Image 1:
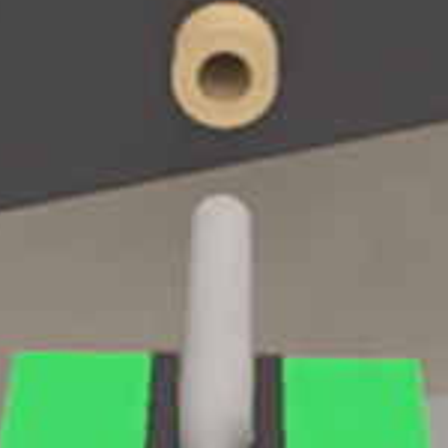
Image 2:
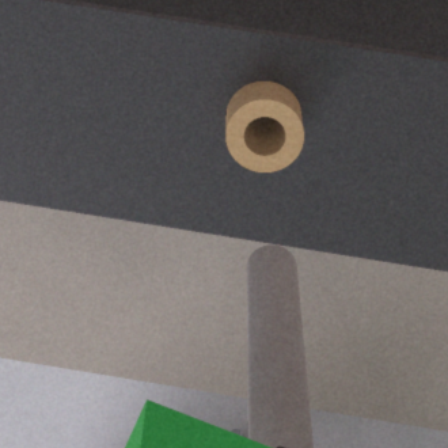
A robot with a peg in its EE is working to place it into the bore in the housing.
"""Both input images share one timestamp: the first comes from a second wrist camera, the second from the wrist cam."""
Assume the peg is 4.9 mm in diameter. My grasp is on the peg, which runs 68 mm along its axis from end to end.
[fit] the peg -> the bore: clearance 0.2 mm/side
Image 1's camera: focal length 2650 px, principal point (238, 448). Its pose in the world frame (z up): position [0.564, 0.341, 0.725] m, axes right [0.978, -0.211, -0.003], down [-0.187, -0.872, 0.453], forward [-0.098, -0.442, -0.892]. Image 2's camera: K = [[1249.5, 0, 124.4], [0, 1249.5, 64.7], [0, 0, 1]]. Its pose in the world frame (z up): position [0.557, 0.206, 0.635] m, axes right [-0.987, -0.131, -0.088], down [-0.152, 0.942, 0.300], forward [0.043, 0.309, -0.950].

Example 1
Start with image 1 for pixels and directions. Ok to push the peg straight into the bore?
Yes. It's lined up and straight, so slide it straight in.
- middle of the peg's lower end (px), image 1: (221, 223)
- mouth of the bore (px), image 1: (224, 77)
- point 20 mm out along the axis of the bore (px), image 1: (223, 152)
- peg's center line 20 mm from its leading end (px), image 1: (218, 321)
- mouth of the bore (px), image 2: (264, 136)
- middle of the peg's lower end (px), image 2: (271, 267)
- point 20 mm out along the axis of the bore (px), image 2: (268, 200)
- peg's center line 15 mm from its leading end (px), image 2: (275, 346)
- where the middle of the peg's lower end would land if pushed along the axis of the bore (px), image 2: (264, 136)
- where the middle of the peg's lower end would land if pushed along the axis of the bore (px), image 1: (224, 77)
